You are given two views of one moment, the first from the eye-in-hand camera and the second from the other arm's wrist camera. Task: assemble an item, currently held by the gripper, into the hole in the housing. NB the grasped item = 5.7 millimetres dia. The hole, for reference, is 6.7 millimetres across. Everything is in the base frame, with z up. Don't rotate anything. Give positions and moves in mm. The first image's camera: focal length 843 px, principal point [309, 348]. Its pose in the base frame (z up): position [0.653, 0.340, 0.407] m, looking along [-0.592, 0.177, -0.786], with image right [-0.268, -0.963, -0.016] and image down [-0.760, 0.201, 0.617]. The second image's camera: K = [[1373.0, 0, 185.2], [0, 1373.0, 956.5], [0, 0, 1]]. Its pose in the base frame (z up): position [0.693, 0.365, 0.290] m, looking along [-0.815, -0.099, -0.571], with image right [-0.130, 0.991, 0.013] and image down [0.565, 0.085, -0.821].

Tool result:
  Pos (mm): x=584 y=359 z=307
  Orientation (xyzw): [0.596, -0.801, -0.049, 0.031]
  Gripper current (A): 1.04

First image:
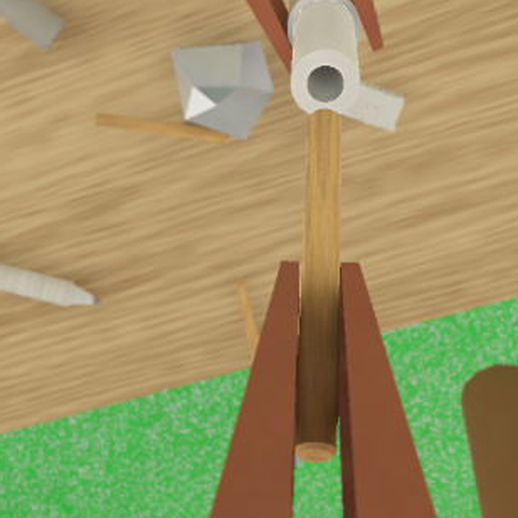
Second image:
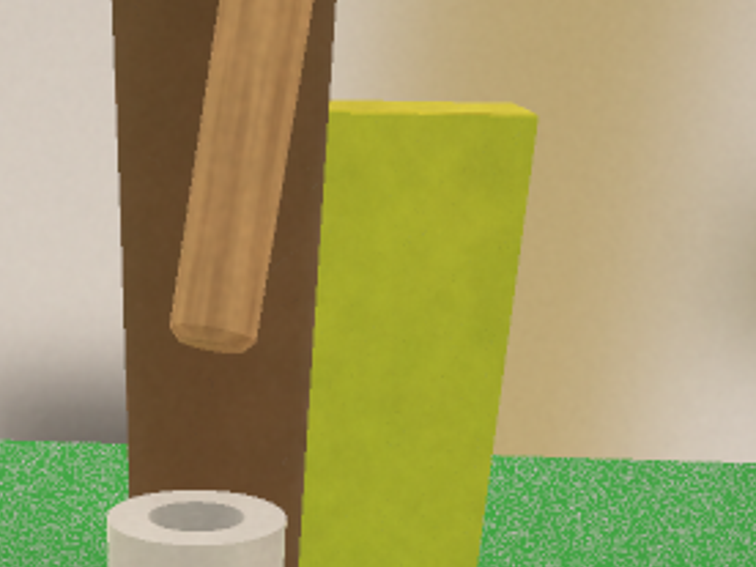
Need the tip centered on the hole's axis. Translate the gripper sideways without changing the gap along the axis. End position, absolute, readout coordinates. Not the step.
x=586 y=358 z=307
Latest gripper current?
1.04 A
